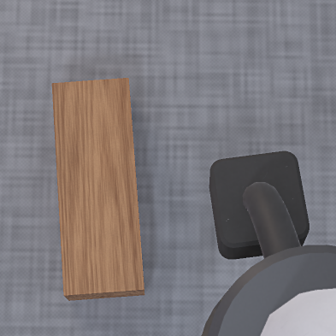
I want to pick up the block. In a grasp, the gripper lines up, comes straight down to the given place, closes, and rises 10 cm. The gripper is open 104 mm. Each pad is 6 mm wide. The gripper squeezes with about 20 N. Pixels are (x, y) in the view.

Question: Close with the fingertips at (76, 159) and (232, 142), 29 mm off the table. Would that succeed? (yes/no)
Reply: no
